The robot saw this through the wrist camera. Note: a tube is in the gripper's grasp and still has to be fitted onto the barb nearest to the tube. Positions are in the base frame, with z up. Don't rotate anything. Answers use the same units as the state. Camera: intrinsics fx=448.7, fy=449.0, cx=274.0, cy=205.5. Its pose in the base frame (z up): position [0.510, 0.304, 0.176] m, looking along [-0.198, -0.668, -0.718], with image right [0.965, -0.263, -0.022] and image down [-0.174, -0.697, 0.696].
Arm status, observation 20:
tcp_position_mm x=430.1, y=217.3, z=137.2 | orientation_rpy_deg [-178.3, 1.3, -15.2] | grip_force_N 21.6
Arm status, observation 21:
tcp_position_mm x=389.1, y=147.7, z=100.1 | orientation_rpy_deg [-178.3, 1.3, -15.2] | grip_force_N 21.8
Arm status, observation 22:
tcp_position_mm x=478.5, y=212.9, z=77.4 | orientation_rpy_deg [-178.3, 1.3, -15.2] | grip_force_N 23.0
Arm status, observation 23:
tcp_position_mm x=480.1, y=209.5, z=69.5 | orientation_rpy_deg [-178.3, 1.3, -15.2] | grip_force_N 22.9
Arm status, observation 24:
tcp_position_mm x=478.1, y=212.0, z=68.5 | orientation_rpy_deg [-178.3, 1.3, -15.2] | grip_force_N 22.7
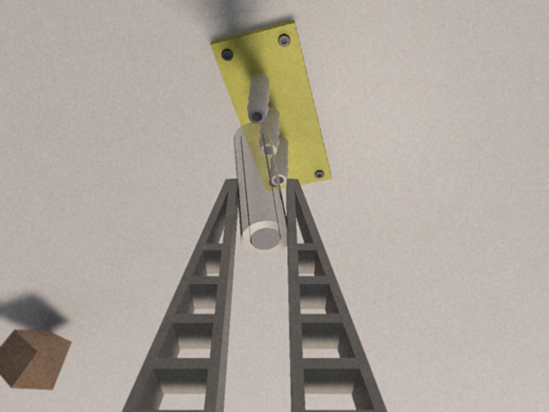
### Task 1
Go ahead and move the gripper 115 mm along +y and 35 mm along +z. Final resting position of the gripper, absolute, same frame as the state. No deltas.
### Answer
x=478.1, y=327.0, z=103.5

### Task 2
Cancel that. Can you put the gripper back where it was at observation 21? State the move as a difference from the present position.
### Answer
x=-89.0, y=-64.3, z=31.6

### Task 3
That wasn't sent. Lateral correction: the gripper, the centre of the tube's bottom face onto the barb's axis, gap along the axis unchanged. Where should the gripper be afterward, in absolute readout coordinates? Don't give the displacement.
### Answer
x=480.3, y=215.0, z=68.5
